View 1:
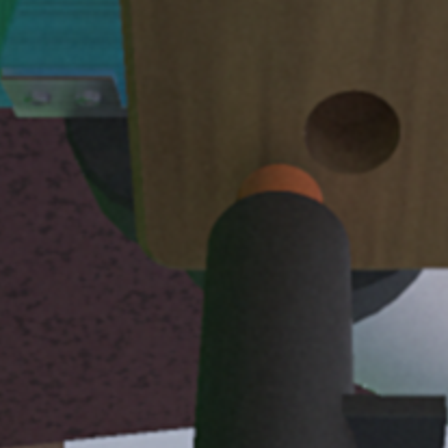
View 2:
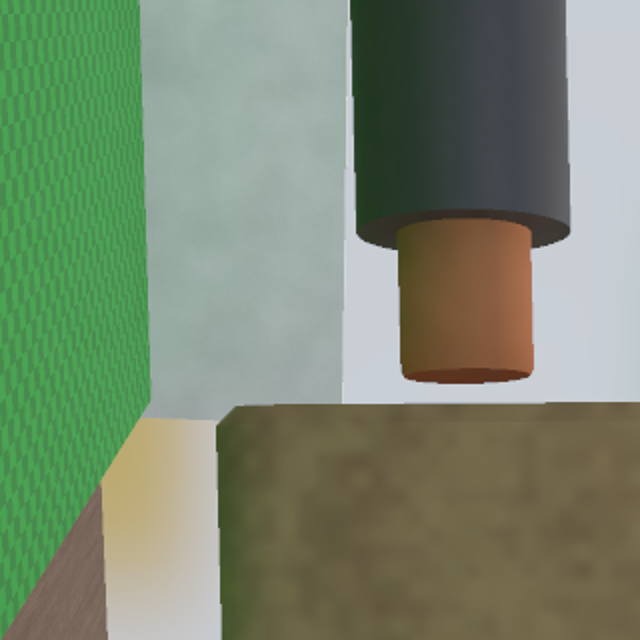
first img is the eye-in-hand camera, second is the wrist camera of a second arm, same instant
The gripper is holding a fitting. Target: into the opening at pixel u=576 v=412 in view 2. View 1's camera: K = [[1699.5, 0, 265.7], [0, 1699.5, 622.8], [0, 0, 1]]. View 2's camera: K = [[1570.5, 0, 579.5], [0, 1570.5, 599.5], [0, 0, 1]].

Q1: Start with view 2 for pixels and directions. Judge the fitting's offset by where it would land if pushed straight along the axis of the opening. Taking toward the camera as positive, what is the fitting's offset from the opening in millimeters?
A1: 7.2 mm
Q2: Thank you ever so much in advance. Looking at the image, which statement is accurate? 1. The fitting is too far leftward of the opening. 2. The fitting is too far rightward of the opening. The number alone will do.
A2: 1
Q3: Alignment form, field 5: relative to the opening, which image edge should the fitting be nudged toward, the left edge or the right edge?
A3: Right edge
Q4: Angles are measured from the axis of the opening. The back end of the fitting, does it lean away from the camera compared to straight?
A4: Yes
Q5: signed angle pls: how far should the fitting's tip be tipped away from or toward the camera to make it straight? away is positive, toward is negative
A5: +4°
